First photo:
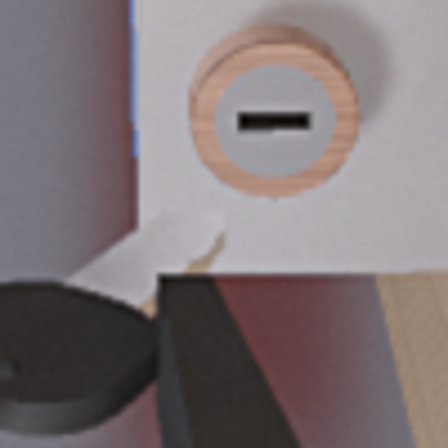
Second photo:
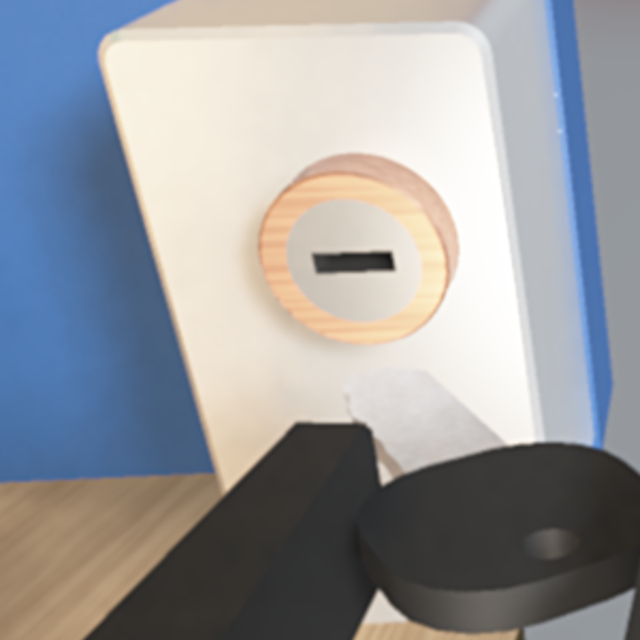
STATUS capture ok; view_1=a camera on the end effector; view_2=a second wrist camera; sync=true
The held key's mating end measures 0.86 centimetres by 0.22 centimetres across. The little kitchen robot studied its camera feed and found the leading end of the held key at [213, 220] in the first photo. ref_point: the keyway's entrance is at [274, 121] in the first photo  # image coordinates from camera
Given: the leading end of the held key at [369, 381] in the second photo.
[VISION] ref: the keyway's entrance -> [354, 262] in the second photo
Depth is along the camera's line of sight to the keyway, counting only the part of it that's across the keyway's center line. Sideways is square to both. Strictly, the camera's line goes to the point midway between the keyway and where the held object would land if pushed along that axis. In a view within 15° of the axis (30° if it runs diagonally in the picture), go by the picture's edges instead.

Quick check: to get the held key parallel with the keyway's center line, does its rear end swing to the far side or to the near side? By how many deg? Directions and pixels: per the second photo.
Far side, 22°
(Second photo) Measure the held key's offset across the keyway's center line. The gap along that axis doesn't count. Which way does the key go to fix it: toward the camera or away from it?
Away from the camera, 5.3 mm.
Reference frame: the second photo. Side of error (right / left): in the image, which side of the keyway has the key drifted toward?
Right
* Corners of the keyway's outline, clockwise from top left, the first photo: [238, 112], [311, 111], [311, 130], [238, 131]
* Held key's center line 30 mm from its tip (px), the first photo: [52, 341]
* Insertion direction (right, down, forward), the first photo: [0.08, -0.29, 0.95]
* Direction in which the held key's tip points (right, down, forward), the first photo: [0.59, -0.29, 0.76]
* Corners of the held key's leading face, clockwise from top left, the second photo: [353, 373], [381, 366], [385, 389], [357, 395]
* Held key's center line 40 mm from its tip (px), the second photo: [560, 573]
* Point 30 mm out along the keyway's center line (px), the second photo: [272, 381]
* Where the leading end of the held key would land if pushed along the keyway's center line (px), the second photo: [435, 259]
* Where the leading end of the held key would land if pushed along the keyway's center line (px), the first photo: [201, 122]
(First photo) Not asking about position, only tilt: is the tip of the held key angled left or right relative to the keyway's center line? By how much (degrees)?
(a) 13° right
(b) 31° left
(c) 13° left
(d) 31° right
d
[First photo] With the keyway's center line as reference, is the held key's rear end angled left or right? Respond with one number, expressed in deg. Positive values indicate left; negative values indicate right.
31
